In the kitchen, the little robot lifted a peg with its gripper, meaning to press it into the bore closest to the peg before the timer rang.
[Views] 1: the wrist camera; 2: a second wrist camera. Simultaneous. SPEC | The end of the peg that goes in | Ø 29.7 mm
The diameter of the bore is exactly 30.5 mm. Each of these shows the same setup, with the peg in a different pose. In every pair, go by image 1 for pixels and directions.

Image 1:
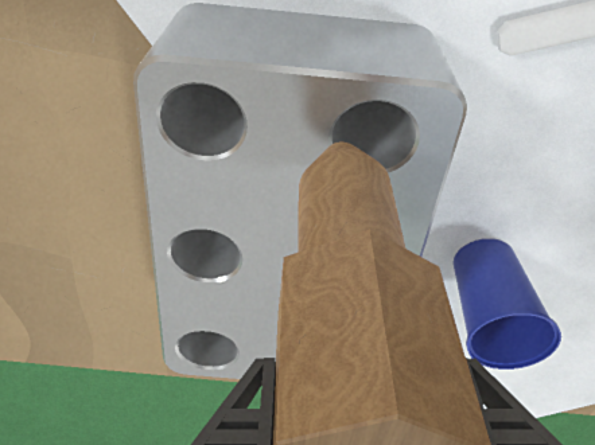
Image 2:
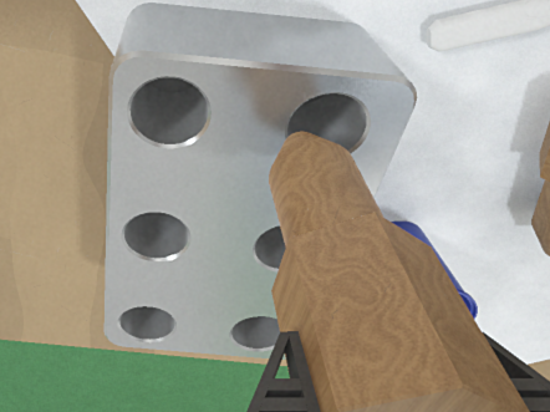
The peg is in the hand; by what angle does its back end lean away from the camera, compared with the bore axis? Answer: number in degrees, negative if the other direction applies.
2

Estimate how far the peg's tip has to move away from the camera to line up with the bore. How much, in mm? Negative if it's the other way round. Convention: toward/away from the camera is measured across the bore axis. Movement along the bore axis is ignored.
-0.4

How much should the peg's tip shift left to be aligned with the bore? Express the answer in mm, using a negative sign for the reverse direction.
-12.2
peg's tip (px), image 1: (341, 156)
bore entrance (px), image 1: (373, 139)
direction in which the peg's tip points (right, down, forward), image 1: [0.00, -0.57, 0.82]

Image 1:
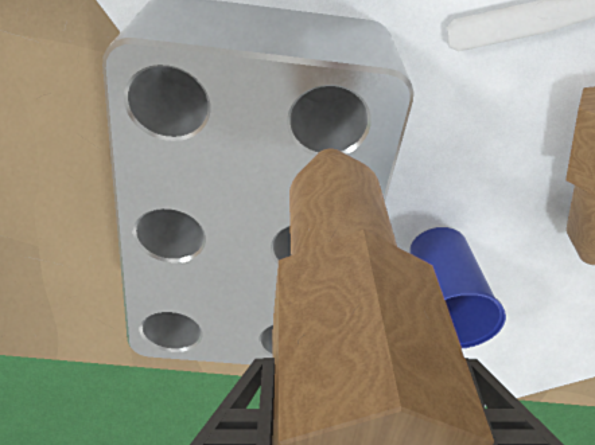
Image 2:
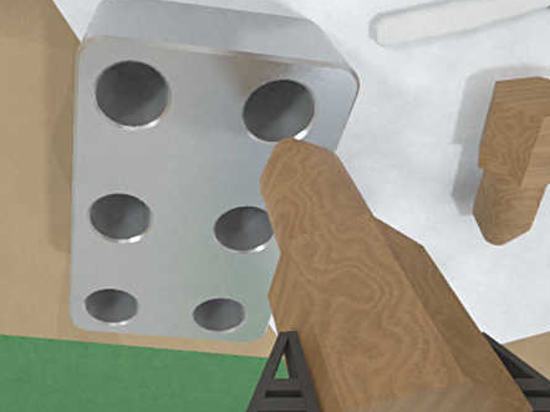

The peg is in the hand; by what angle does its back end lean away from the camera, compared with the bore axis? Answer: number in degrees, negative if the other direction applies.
1

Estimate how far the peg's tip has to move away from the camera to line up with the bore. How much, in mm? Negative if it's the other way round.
-3.3

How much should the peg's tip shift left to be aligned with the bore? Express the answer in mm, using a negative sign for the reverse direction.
-0.9
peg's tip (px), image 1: (329, 162)
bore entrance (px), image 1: (328, 122)
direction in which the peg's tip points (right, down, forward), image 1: [-0.04, -0.54, 0.84]

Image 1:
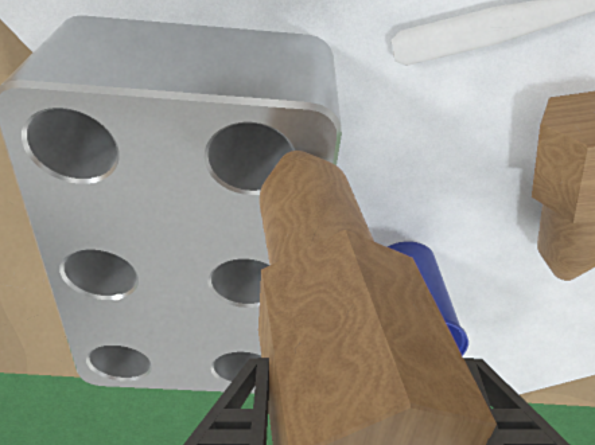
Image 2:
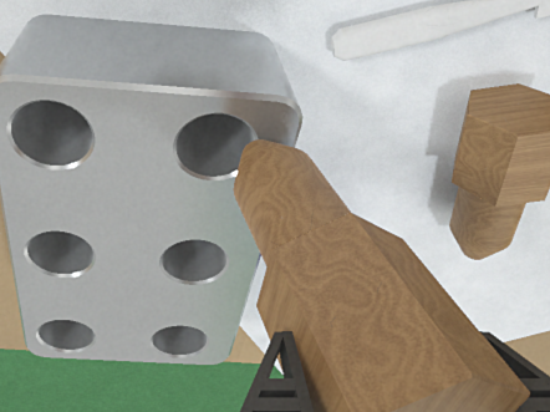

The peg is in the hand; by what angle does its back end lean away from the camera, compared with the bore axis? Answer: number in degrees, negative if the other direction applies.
-4

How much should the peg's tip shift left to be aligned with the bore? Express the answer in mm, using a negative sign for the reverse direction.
15.8
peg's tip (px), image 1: (295, 164)
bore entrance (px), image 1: (250, 160)
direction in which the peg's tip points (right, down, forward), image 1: [-0.18, -0.53, 0.83]

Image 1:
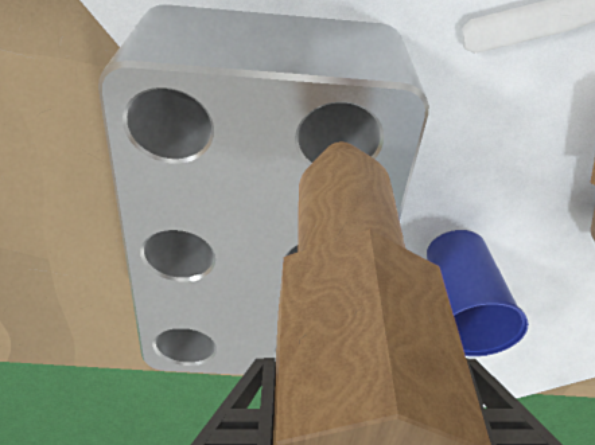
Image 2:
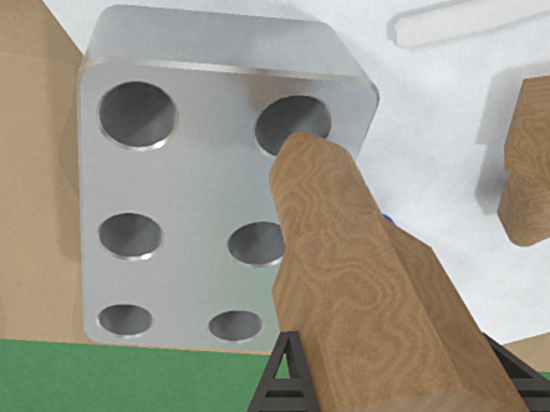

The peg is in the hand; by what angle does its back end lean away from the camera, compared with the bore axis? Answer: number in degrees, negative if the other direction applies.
0

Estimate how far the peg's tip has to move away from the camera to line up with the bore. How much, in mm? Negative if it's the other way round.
0.0

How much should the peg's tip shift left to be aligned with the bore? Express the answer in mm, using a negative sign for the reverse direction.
0.0
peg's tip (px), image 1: (341, 156)
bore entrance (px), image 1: (339, 140)
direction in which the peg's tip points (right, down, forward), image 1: [0.00, -0.57, 0.82]

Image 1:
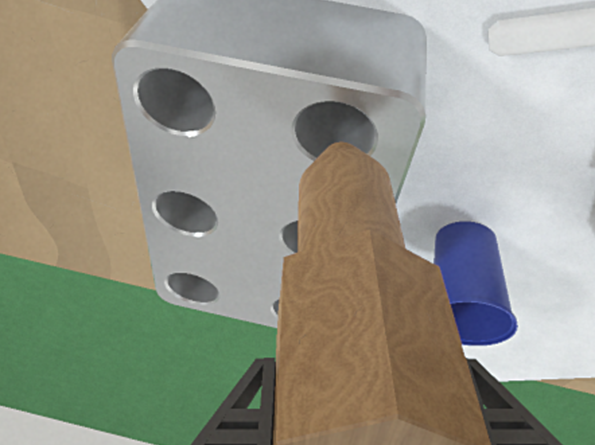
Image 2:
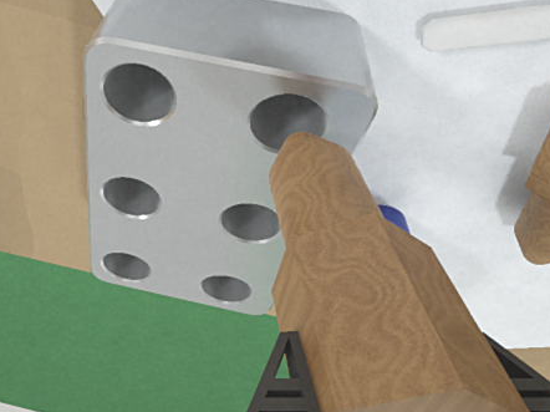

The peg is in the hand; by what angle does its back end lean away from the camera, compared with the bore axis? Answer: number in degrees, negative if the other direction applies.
-9

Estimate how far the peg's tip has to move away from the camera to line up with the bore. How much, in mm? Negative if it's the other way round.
2.7

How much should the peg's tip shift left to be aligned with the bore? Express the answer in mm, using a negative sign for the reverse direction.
3.9
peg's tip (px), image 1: (341, 156)
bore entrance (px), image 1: (334, 135)
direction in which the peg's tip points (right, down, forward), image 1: [0.00, -0.57, 0.82]
